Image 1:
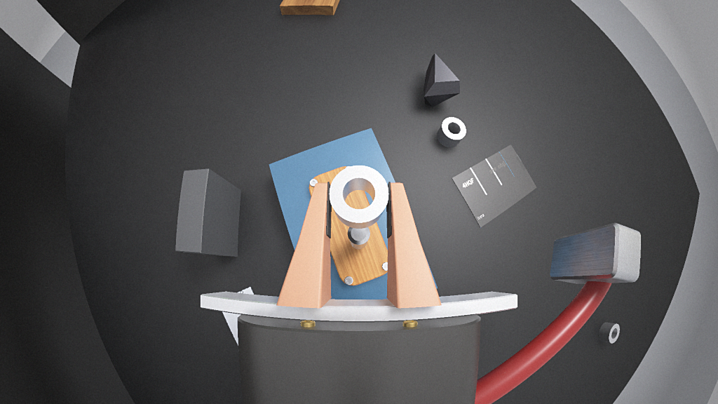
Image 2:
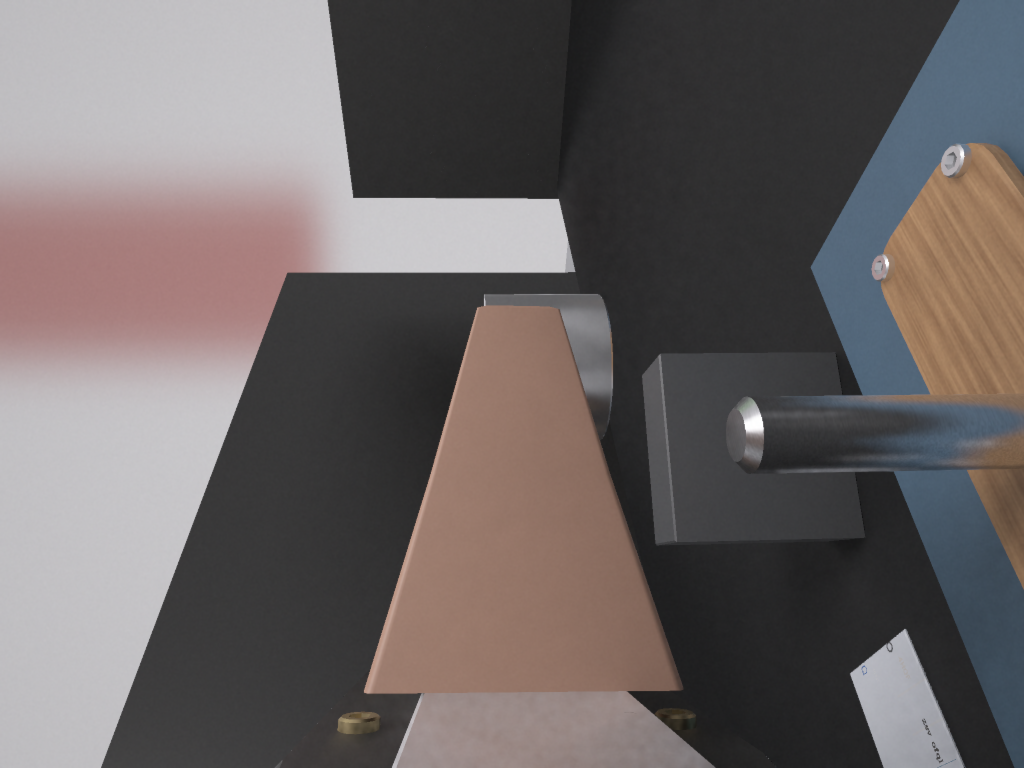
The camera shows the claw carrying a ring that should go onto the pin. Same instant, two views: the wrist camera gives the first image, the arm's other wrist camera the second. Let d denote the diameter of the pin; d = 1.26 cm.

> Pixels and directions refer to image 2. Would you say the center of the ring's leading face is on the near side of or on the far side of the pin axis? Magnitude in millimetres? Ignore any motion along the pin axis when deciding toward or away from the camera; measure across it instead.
far side, 2 mm
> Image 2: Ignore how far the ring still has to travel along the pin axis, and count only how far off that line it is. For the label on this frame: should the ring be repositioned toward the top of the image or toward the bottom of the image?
Bottom
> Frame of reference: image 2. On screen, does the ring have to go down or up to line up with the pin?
Down
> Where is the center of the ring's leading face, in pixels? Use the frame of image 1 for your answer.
(358, 203)
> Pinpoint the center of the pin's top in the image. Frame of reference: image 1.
(358, 233)
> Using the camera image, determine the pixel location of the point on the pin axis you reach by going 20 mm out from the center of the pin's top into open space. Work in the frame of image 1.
(358, 228)
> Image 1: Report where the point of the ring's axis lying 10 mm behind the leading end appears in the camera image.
(359, 198)
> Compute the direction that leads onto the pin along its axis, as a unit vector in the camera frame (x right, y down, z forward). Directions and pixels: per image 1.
[0.00, 0.23, 0.97]
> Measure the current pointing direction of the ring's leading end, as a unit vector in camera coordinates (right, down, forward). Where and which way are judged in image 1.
[0.00, 0.23, 0.97]
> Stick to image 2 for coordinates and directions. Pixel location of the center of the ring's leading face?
(598, 367)
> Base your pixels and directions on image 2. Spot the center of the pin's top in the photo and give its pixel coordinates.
(735, 435)
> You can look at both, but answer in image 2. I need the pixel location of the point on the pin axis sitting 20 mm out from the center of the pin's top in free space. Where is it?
(614, 437)
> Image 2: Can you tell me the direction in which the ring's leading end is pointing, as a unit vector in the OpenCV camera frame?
[1.00, -0.01, 0.06]
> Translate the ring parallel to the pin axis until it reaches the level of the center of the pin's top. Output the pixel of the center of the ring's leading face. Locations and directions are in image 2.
(728, 366)
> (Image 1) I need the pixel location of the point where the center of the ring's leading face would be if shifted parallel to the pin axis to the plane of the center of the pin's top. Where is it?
(358, 212)
